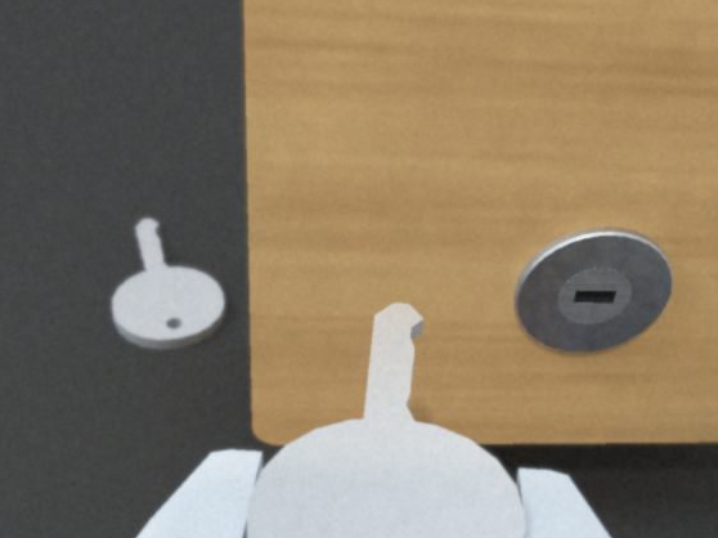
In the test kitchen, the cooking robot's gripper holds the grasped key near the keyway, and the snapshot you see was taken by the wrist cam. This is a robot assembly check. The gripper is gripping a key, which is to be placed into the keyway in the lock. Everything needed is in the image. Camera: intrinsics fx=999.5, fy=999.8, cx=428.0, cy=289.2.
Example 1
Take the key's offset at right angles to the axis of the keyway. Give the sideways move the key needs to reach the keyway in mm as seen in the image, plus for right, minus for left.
+28.0 mm

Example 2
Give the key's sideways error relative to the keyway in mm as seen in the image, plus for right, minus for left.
-28.0 mm

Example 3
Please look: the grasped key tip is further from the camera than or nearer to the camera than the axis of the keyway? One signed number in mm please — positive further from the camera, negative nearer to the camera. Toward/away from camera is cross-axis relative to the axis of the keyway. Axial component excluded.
-31.5

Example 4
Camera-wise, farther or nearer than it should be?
Nearer

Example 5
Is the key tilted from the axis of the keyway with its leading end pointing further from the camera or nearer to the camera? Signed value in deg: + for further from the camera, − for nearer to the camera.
+8

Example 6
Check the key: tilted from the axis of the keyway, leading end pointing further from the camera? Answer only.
yes

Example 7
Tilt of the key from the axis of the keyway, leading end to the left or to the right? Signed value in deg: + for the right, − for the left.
+5

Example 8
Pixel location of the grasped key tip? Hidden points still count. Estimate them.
(401, 310)

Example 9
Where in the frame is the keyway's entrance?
(594, 296)

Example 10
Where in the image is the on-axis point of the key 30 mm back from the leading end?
(389, 477)

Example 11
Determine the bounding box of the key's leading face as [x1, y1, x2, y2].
[393, 302, 409, 317]

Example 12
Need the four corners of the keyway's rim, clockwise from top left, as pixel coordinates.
(576, 290), (616, 290), (613, 303), (572, 302)

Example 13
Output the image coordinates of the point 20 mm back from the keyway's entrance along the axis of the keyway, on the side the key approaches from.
(623, 382)

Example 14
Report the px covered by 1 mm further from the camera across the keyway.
4.3

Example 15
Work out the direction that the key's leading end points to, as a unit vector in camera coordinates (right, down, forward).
[0.02, -0.57, 0.82]

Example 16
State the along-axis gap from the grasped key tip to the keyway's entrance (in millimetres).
27.1 mm

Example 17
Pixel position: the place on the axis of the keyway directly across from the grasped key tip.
(634, 417)

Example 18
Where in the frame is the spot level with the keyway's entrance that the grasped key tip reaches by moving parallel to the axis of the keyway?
(387, 189)
